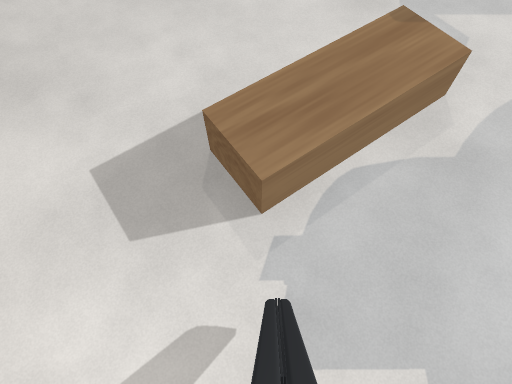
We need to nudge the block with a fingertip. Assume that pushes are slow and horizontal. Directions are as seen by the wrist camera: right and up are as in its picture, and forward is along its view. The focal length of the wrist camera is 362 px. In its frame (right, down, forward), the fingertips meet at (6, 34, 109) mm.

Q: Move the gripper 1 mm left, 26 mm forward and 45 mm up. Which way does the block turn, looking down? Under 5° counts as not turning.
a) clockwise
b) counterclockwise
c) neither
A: a

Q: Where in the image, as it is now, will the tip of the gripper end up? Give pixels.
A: (271, 161)

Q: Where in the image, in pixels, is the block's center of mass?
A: (338, 101)

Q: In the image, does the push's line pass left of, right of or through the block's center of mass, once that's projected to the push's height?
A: Left of it

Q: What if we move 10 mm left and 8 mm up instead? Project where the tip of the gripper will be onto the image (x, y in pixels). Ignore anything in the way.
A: (242, 278)

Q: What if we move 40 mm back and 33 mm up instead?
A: (289, 197)
